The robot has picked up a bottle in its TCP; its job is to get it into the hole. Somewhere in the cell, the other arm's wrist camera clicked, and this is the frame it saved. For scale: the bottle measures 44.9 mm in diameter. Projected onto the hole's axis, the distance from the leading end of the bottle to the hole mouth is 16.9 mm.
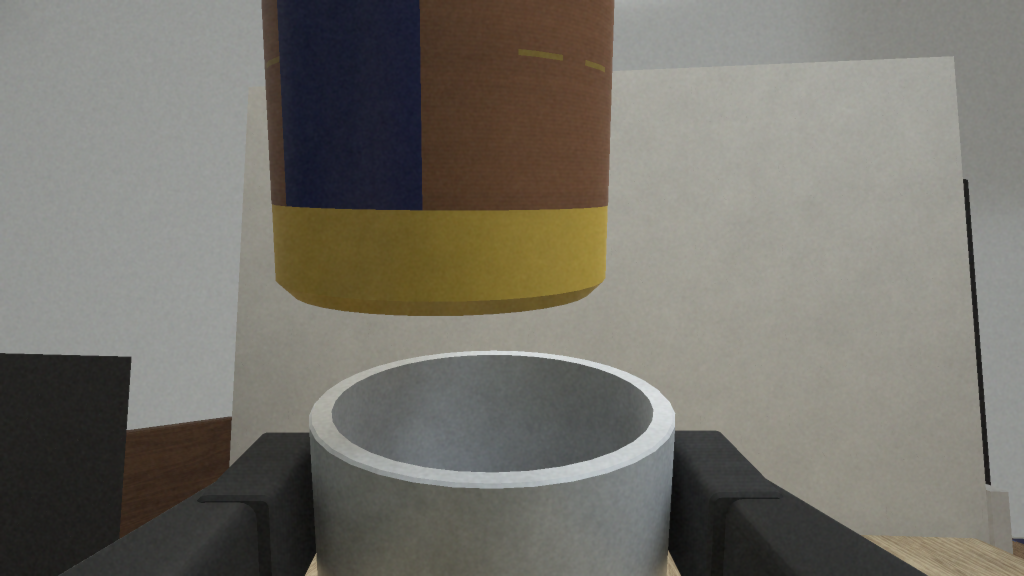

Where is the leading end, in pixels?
(444, 287)

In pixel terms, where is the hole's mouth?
(493, 400)

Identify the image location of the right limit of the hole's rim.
(647, 397)

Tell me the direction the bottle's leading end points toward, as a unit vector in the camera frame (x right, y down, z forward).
[-0.01, 0.99, 0.16]

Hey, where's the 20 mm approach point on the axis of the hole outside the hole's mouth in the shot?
(493, 265)

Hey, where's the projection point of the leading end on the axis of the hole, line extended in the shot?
(493, 287)

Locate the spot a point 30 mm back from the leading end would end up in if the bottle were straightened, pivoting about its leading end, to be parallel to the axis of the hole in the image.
(441, 65)

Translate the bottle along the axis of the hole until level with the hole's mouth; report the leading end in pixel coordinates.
(446, 400)

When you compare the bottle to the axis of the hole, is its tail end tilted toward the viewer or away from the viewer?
Away

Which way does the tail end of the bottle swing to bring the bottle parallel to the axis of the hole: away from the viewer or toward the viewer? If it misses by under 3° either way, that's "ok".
ok

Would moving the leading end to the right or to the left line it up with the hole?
Right

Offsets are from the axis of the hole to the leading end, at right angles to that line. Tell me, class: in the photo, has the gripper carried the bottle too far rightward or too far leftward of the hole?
It has carried it too far leftward.

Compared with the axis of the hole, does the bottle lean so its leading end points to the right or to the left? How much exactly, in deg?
0°
